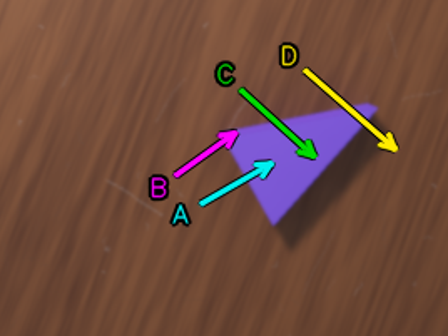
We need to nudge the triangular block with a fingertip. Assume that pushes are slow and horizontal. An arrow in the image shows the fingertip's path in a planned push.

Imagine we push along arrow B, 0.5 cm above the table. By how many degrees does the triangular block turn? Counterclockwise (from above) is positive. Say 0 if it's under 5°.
-19
